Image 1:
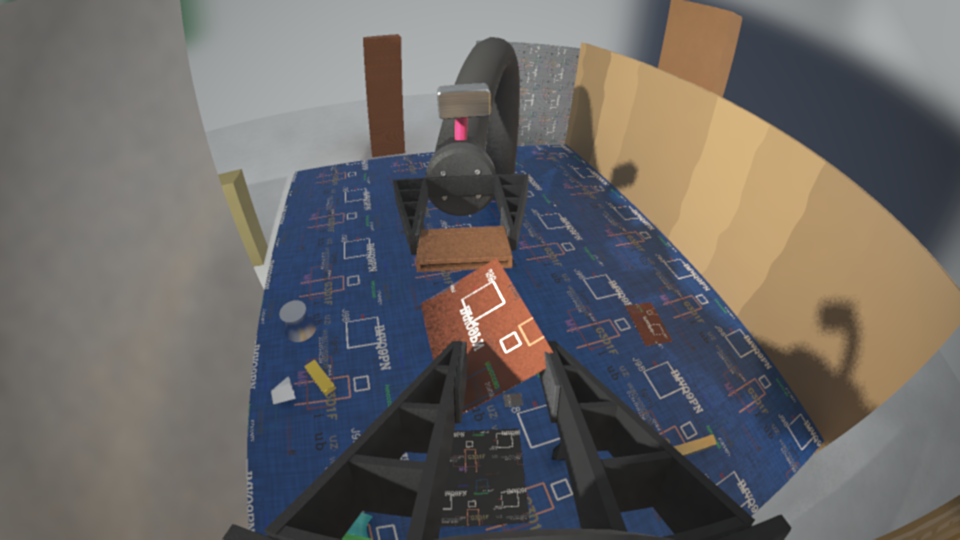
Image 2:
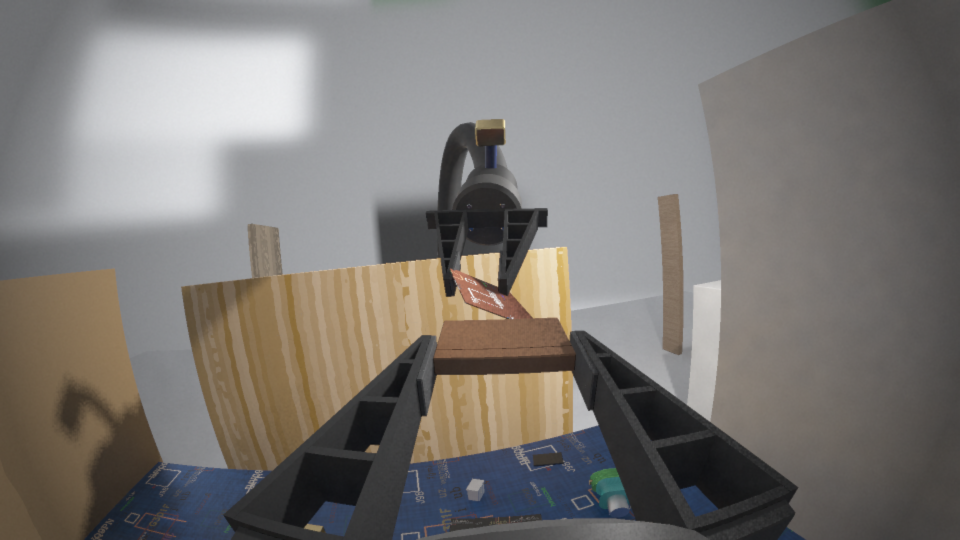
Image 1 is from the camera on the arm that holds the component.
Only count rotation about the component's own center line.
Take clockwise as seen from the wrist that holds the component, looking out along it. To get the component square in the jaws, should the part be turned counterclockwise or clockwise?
Clockwise
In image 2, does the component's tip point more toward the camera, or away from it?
Toward
